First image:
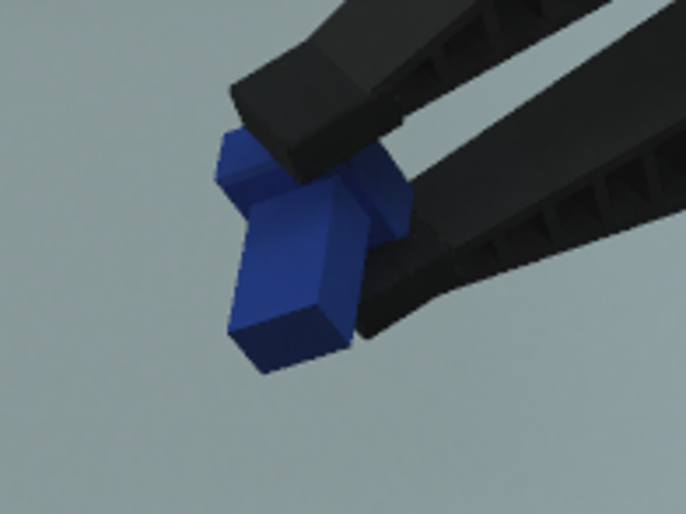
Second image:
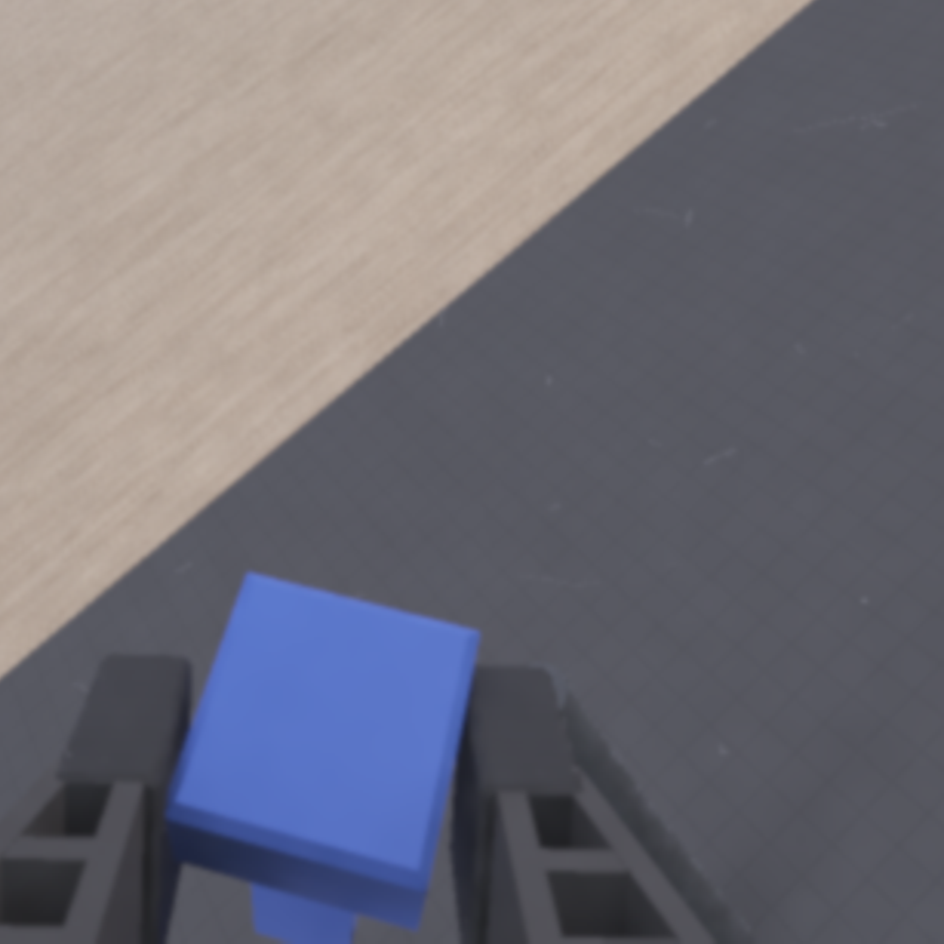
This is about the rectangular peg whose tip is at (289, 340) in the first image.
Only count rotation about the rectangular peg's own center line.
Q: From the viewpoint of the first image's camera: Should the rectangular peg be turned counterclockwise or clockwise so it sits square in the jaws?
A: clockwise
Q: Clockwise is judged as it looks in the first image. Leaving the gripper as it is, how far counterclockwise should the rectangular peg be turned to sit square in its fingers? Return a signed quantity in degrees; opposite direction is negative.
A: -13
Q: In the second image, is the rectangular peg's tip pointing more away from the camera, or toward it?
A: away
